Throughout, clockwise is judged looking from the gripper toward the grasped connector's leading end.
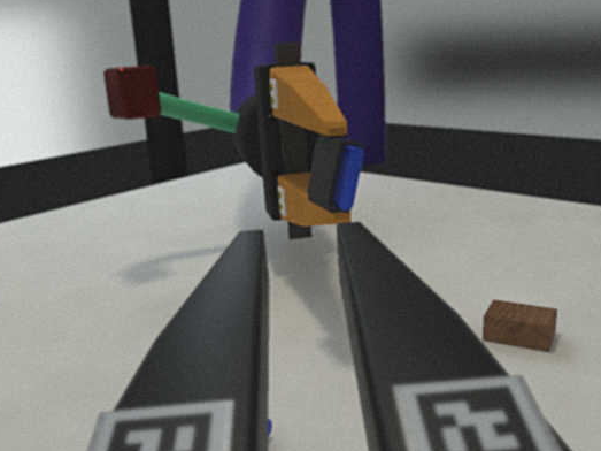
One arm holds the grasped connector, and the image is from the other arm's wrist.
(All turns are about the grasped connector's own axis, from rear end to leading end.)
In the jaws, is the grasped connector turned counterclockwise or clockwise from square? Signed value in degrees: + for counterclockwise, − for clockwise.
15
